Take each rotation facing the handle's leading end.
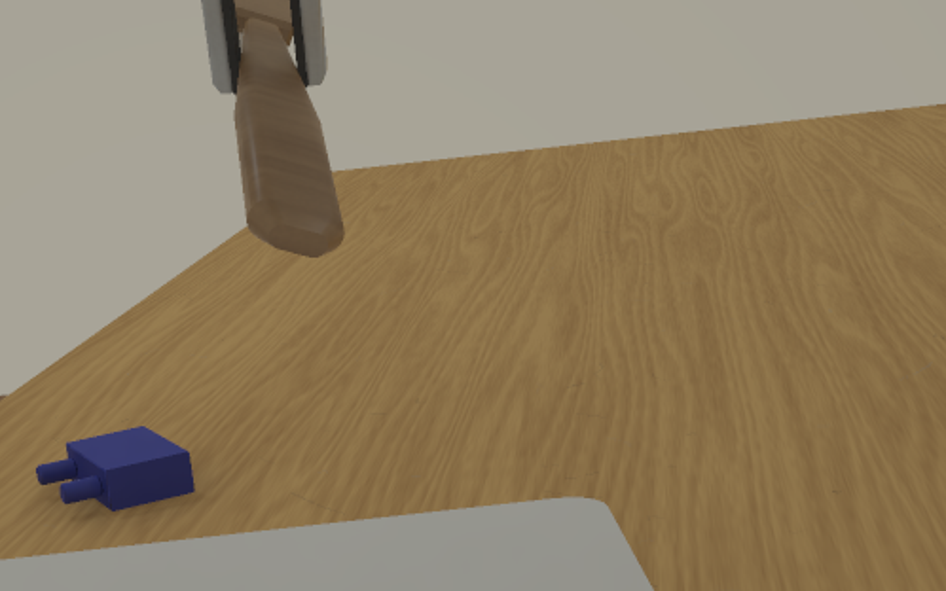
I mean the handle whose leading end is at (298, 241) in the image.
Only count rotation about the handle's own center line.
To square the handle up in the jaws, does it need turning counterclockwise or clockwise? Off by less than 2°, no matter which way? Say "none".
Counterclockwise
